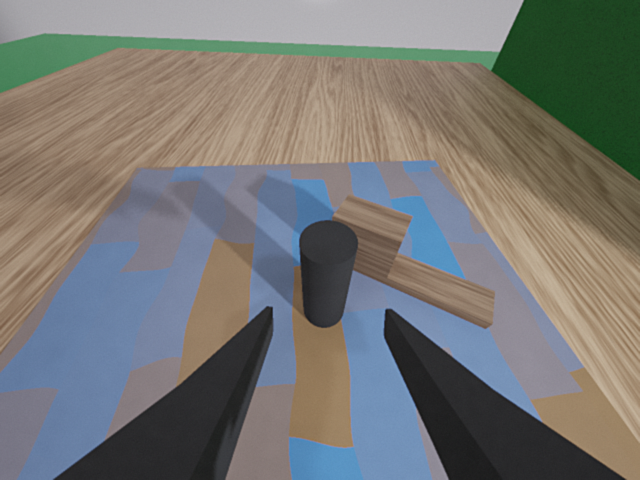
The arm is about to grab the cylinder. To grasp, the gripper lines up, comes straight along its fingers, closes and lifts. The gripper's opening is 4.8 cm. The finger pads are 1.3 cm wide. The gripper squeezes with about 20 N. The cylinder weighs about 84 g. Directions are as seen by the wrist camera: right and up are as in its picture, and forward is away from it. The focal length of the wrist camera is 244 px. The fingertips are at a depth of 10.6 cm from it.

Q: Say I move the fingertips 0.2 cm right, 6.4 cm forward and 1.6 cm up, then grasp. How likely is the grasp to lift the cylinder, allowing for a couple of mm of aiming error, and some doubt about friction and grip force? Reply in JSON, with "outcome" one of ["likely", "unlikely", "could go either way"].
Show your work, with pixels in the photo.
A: Open fingertips: (294, 266) and (363, 268)
Their height above the table: 6.4 cm
Way in: clear.
The fingers overlap it by 2.8 cm from their tips.
Width at the pads: 3.5 cm
Once gripped, the pads press on it head-on.
Weight: about 84 g
Center of mass: (325, 280)
The pads can hold that.
Answer: {"outcome": "likely"}

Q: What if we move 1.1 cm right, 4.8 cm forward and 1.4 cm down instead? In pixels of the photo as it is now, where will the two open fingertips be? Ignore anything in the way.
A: (304, 316) and (381, 318)

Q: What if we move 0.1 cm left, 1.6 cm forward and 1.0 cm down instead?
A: (277, 329) and (374, 331)

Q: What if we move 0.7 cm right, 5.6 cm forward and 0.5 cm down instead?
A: (300, 299) and (372, 300)

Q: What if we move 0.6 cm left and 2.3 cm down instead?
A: (260, 373) and (371, 375)

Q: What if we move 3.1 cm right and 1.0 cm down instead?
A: (345, 343) and (456, 345)

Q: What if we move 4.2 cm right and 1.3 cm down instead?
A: (370, 350) and (480, 352)

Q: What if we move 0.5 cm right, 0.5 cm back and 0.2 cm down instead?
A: (283, 328) and (400, 330)

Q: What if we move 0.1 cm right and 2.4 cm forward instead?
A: (283, 304) and (374, 306)
